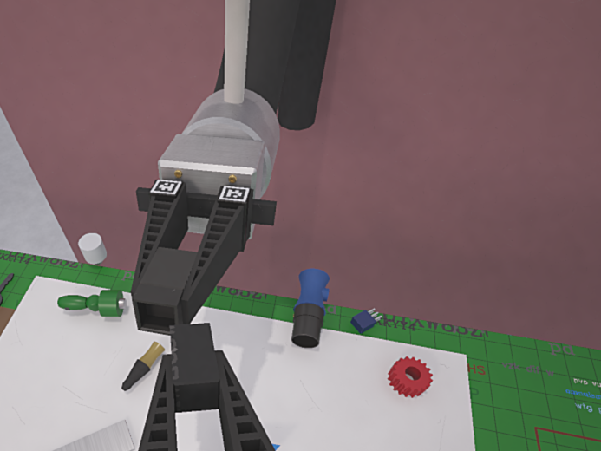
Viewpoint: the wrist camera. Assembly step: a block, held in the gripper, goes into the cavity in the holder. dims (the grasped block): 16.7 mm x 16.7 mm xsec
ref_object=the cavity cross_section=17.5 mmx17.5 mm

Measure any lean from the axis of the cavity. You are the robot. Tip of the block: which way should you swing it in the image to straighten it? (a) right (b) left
a
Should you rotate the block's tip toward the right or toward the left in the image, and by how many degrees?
Toward the right, 16°
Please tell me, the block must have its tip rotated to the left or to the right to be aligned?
To the right.
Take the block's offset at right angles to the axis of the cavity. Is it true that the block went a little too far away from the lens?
No
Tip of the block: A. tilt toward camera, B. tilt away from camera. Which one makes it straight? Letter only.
A
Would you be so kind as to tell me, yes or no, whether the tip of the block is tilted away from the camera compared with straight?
Yes
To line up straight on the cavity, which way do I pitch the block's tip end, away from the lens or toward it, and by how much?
Toward the lens, 13°
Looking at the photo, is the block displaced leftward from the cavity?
No
